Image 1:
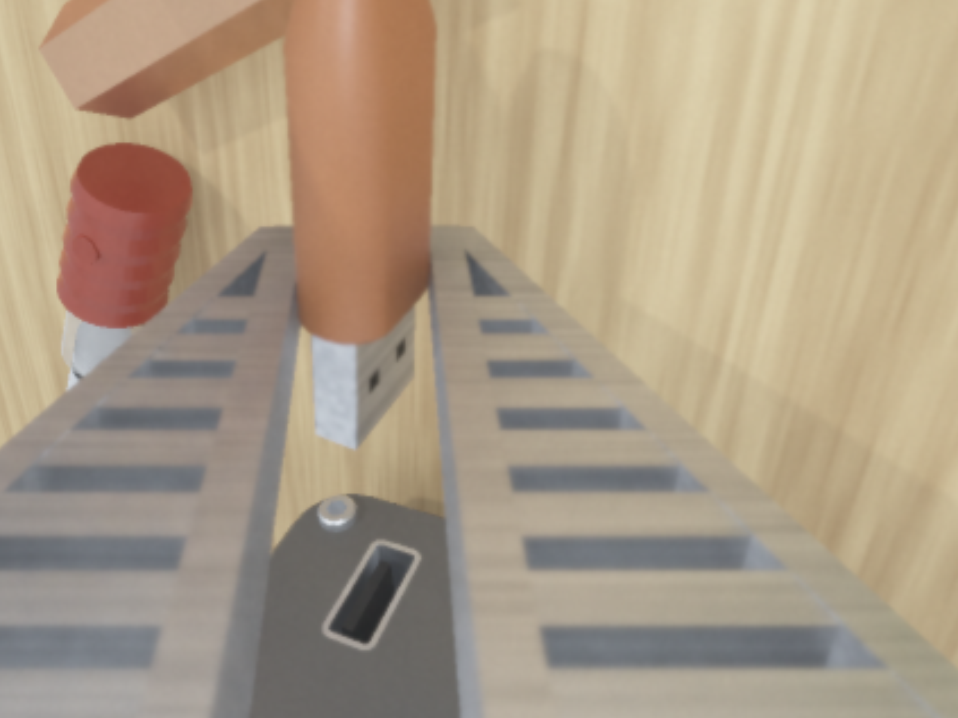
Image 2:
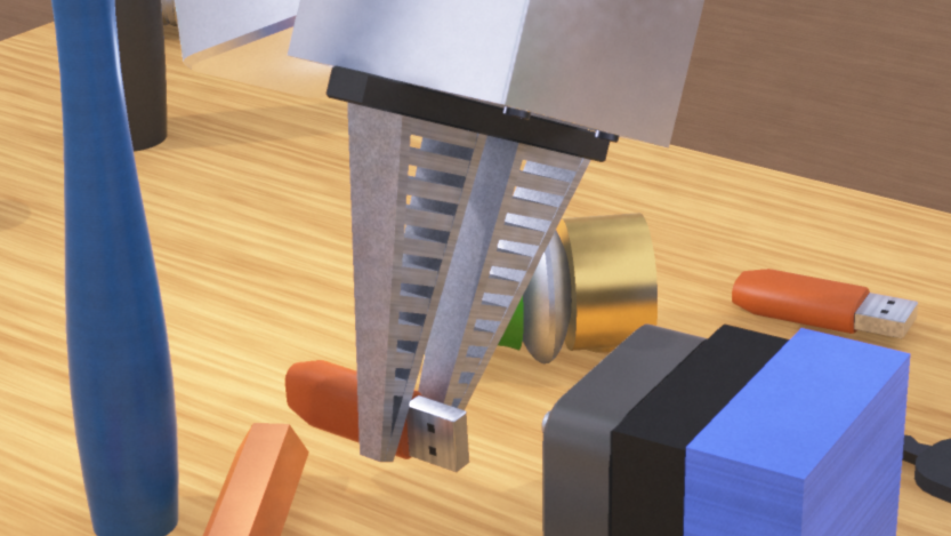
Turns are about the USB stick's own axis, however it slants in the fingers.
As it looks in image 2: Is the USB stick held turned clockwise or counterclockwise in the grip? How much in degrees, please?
28° counterclockwise
